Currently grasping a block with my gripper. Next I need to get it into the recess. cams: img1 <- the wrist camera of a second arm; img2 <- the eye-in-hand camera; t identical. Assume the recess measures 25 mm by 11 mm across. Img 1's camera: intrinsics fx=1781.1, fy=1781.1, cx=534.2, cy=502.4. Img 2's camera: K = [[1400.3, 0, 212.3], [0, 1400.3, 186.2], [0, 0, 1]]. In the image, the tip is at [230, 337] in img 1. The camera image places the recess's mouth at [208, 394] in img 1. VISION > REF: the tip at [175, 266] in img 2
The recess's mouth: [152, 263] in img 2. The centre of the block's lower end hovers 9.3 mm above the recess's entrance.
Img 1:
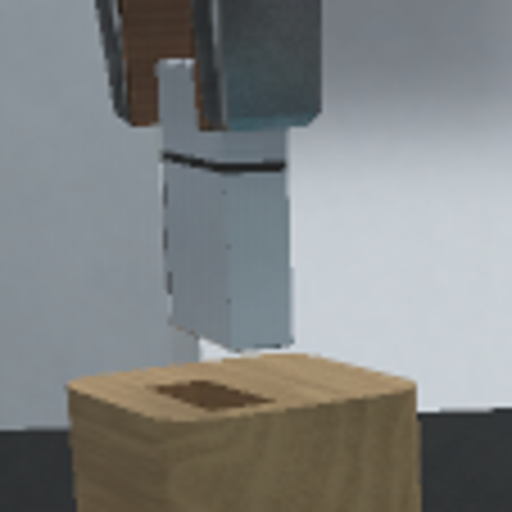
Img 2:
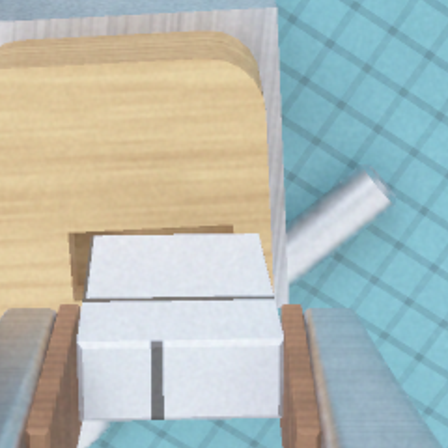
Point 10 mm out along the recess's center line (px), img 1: [204, 331]
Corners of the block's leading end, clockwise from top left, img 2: [95, 238], [253, 236], [253, 293], [96, 296]
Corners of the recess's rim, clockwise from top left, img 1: [143, 388], [205, 379], [277, 402], [212, 411]
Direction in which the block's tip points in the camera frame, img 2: [-0.04, -0.27, 0.96]
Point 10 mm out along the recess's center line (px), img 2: [149, 285]
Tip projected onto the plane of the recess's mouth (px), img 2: [176, 246]
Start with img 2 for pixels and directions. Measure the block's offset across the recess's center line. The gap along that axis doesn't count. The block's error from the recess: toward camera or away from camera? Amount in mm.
Toward camera, 3.1 mm.
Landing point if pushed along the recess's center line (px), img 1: [234, 396]
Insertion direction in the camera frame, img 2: [0.00, -0.27, 0.96]
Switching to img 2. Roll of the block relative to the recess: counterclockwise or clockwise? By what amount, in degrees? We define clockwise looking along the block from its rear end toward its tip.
Clockwise, 3°
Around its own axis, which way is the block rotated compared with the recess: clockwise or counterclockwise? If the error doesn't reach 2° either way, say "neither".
Clockwise
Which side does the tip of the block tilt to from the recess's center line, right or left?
Left
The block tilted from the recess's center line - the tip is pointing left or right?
Left
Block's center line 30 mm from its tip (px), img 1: [222, 140]
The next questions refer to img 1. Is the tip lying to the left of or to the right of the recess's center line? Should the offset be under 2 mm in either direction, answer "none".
Right
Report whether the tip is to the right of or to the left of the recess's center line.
Right
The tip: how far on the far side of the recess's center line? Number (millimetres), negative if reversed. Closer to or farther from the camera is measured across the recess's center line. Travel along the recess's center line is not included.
-2.3
